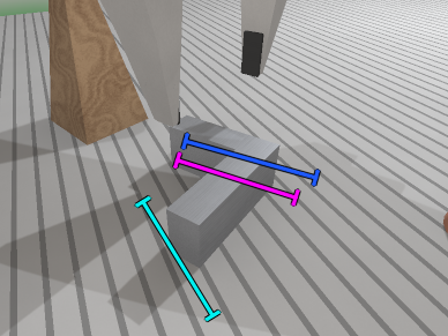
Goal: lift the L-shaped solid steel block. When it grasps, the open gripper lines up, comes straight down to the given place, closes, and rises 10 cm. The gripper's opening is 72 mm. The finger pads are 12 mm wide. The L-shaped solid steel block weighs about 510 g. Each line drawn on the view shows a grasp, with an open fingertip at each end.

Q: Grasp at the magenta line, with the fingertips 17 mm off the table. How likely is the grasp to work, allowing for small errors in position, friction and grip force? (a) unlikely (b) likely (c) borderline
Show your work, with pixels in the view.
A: Open fingertips: [177, 160] and [295, 197]
Way in: clear.
The fingers overlap it by 12 mm from their tips.
Width at the pads: 18 mm
Once gripped, the pads press on it head-on.
Weight: about 510 g
Center of mass: [220, 177], 12 mm horizontally from the middle of where it's gripped
The pads can hold that.
Answer: b
